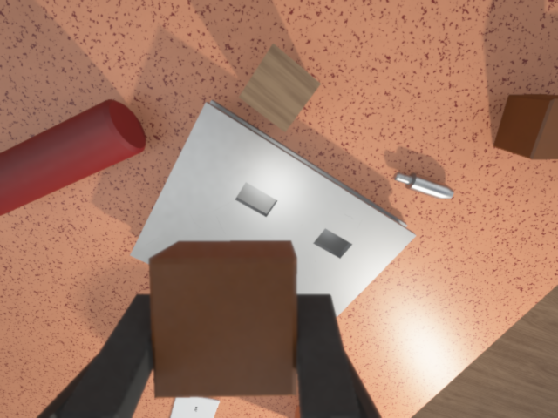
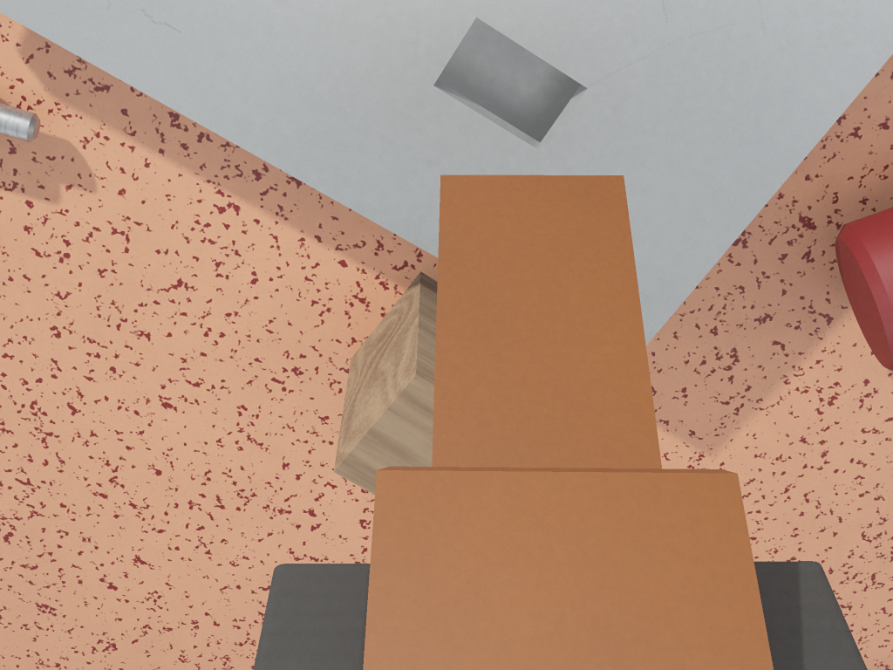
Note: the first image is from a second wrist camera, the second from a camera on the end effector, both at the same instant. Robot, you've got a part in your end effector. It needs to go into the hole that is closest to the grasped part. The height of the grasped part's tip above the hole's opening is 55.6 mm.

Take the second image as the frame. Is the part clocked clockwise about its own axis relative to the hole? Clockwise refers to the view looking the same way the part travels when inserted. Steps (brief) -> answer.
Across its tip, its midline runs from (441, 212) to (617, 213)
Matched to the hole, that would run from (454, 178) to (598, 246)
So it's rolled about 32° counterclockwise
Answer: no
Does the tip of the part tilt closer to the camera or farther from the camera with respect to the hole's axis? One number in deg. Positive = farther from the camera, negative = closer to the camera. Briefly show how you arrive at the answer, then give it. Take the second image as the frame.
Tip at (529, 213)
50 mm back along its center line: (547, 596)
If it were straight, that would be at (570, 465)
The difference has a component of 151.1 px farther from the camera
At about 8.79 px/mm, that's 151.1 / 8.79 = 17.2 mm
Its rear end leans asin(17.2 / 50) = 20° that way, so its tip points closer to the camera
Answer: -20
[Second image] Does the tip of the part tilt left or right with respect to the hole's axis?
right
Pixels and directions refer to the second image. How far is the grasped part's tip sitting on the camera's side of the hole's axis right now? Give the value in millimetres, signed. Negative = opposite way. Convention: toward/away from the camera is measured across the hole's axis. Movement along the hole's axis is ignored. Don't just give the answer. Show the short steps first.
The second image: tip at (529, 213), hole at (510, 86)
The first image: tip at (249, 254), hole at (256, 200)
Let g be the gap along the axis, d the offset away from the second image's camera, and s the offset to the right in the second image
s ≈ -0.3 mm
In the second image it looks 15.2 mm out along the axis: 0.3 g + 0.95 d = 15.2
In the first image it looks 23.8 mm out along the axis: 0.4 g - 0.85 d + 0.33 s = 23.8
Solving: g = 56.1 mm, d = -1.7 mm
Answer: +1.7
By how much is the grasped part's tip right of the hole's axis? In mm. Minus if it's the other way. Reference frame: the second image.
-0.3
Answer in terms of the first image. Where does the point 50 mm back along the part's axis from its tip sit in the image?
(233, 301)
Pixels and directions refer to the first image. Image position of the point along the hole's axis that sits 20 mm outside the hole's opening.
(253, 214)
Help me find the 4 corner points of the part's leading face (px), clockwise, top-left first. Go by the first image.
(224, 240), (274, 240), (274, 268), (224, 269)
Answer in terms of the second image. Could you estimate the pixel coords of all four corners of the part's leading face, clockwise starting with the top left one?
(440, 174), (623, 175), (611, 249), (442, 248)
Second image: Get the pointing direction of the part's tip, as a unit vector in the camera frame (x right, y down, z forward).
[0.02, -0.78, 0.63]
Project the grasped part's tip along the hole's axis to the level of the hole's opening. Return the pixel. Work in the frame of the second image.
(507, 78)
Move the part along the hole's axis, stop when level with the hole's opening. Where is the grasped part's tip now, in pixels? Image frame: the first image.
(257, 202)
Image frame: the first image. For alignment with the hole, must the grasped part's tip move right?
no
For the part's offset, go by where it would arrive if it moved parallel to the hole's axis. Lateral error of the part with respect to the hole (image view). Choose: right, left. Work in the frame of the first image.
Right
